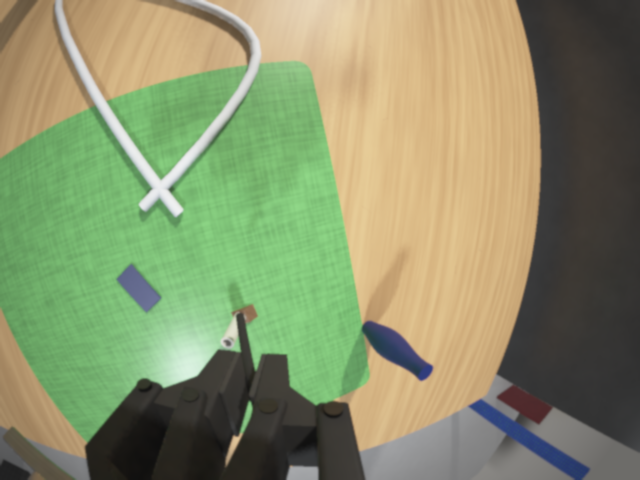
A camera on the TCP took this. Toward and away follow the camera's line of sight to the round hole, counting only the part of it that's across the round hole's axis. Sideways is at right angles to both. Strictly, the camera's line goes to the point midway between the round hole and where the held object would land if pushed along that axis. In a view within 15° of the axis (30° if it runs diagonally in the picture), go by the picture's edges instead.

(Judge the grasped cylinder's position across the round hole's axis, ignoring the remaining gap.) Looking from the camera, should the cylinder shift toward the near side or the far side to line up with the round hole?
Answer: Far side
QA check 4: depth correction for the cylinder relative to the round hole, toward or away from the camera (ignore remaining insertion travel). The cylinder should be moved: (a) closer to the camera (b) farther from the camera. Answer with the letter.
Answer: b
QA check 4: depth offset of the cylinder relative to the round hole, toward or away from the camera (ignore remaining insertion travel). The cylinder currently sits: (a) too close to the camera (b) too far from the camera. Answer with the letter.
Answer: a
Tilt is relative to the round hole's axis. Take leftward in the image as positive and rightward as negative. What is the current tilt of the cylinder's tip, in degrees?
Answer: 18.2°
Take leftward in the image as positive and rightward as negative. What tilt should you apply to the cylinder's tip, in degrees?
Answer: -18.2°
